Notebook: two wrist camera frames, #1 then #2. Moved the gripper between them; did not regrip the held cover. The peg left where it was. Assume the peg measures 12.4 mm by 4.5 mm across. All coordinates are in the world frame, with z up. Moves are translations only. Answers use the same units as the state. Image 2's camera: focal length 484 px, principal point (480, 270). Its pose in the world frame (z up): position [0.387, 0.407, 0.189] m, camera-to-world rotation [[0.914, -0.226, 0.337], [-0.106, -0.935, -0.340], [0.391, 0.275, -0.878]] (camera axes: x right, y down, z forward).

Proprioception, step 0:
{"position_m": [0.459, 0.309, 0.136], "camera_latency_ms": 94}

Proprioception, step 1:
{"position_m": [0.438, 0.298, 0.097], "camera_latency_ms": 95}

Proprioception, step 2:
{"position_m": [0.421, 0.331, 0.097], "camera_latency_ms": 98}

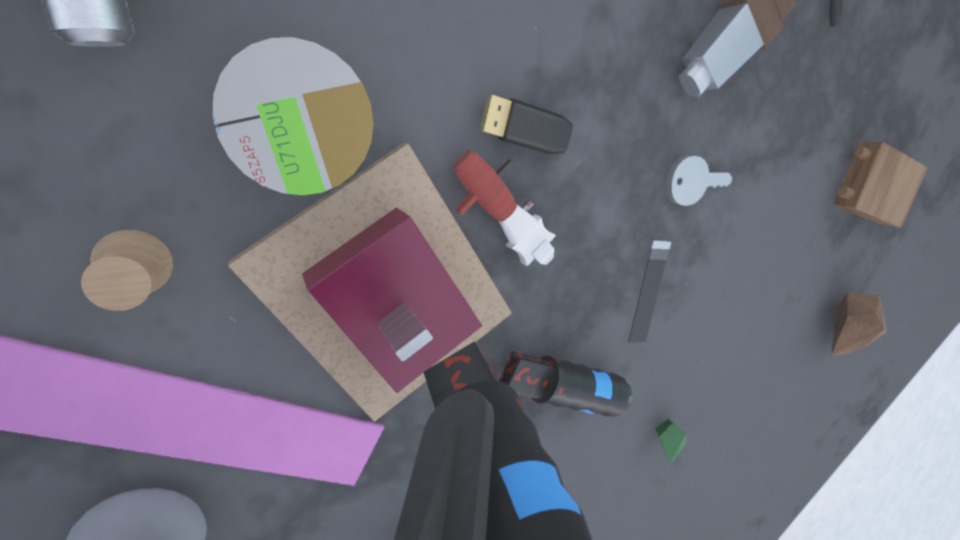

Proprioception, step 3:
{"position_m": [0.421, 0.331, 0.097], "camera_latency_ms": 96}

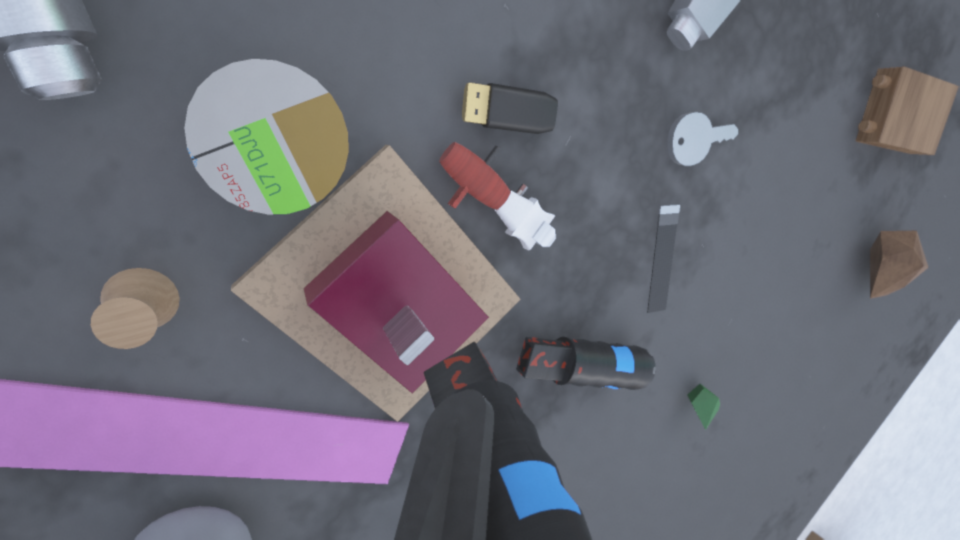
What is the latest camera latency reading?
96 ms
